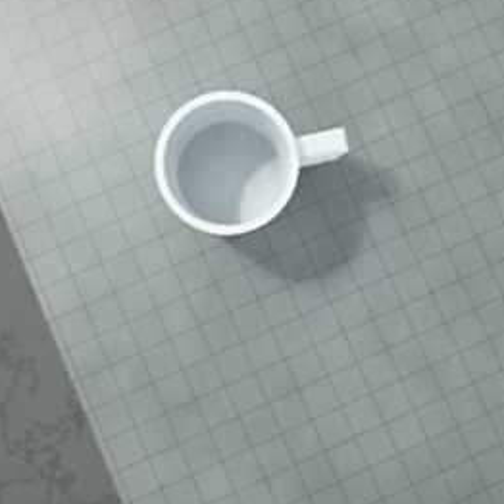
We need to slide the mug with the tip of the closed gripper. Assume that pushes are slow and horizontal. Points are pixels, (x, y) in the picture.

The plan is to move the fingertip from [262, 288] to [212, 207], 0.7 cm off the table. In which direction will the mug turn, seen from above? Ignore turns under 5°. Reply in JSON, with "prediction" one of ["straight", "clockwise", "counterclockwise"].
{"prediction": "clockwise"}
